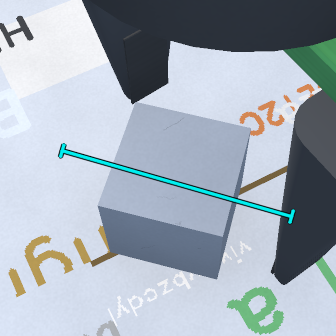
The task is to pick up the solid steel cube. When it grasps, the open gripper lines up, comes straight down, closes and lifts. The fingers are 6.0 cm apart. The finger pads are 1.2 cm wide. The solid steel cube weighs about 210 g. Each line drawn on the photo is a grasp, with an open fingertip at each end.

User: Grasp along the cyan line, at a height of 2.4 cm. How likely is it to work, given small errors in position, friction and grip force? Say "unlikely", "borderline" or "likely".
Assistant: likely
